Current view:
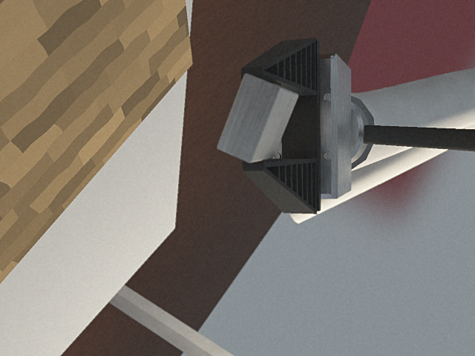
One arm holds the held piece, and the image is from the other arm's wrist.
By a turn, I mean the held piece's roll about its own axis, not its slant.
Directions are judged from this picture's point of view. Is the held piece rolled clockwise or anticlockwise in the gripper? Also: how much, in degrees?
24° clockwise
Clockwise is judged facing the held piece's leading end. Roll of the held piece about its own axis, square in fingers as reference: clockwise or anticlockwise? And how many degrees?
24° clockwise
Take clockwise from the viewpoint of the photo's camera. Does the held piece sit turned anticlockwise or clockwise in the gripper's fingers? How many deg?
24° clockwise
